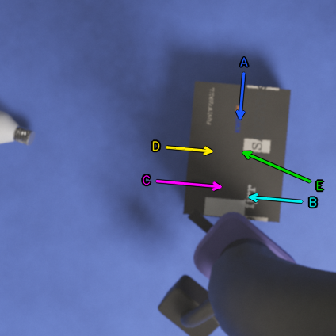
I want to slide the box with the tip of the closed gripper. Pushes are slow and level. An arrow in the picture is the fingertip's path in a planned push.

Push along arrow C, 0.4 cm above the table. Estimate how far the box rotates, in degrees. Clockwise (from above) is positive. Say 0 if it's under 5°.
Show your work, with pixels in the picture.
The push goes from [156, 181] to [220, 186].
In the picture, it goes mostly right.
The center of mass is at [236, 152].
The push's line passes below the center of mass.
Pushing right, below the center of mass, turns it counterclockwise.
Answer: -31
